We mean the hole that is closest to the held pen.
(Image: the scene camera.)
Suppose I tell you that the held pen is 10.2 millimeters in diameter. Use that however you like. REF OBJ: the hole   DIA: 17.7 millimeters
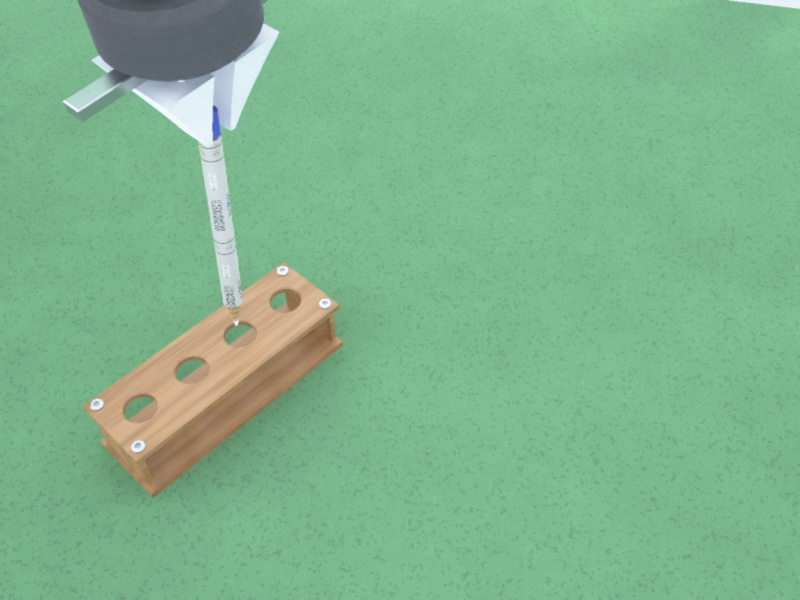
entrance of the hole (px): [239, 333]
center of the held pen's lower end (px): [236, 325]
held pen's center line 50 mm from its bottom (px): [226, 258]
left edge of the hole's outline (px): [223, 337]
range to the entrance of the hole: 50.0 cm
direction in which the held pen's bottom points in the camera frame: [-0.03, 0.69, 0.72]
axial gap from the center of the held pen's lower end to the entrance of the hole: 6.3 mm
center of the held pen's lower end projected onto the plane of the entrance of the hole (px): [238, 332]
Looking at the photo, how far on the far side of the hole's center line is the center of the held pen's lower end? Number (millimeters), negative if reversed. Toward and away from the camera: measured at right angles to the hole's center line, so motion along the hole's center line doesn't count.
0.9
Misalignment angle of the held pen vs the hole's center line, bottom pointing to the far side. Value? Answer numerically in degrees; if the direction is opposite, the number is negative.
-3
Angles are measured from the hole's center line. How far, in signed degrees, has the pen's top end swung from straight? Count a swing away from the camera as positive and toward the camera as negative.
+3°
